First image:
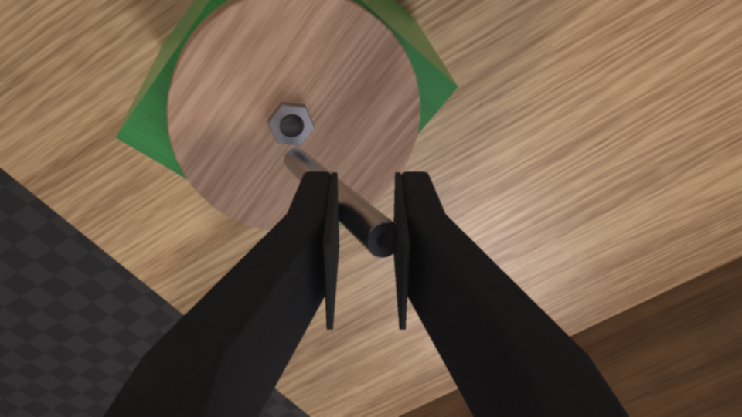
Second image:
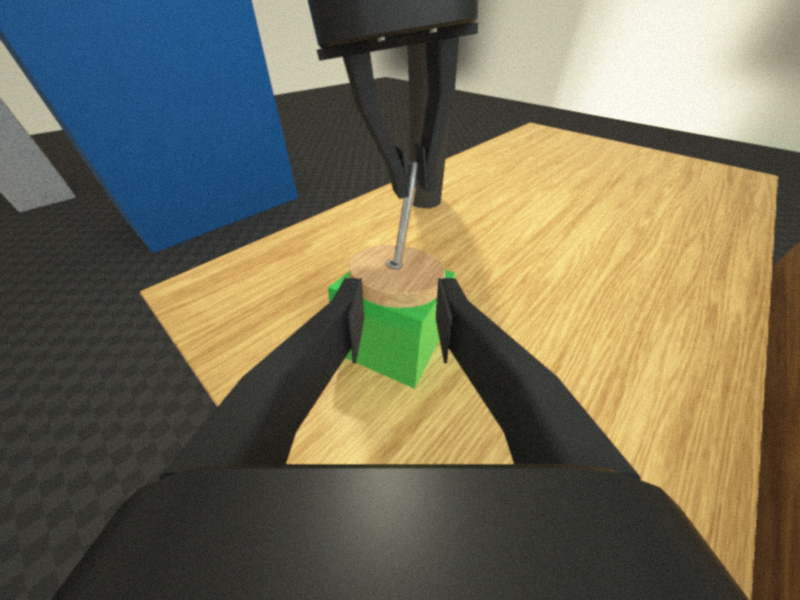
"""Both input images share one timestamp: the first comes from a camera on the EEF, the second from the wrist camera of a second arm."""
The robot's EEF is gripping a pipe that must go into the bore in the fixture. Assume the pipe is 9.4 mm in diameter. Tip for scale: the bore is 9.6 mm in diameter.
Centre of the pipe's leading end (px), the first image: (295, 159)
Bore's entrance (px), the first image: (291, 125)
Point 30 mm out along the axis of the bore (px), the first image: (301, 154)
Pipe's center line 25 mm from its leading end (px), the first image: (312, 175)
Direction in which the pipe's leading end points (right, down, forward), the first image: [-0.35, -0.30, 0.89]
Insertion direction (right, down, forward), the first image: [-0.22, -0.46, 0.86]
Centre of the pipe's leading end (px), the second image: (397, 262)
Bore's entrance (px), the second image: (394, 263)
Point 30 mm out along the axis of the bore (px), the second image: (396, 236)
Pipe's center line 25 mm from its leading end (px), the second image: (401, 237)
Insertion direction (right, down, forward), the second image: [-0.08, 0.81, 0.58]
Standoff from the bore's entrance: 7 mm
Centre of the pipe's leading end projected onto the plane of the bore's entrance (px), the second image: (397, 268)
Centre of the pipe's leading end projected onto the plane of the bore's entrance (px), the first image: (293, 152)
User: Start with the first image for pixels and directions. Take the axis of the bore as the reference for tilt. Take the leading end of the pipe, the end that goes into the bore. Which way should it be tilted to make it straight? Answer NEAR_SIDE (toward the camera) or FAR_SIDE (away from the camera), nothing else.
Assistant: NEAR_SIDE
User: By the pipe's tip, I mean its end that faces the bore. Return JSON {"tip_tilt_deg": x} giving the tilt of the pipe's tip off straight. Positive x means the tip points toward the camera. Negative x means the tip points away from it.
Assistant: {"tip_tilt_deg": -8}
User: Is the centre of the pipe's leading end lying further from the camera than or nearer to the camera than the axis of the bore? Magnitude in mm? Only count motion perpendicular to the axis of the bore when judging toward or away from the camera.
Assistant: 11 mm further
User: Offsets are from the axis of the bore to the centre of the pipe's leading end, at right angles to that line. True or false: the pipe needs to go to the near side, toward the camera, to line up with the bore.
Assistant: True
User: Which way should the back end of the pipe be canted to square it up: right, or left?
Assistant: It should be canted left.
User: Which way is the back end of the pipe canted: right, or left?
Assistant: It's canted right.
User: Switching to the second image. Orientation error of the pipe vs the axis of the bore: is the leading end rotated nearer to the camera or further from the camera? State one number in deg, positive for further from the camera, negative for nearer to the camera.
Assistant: -11
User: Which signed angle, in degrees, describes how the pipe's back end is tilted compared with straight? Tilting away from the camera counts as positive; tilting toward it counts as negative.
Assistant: +11°
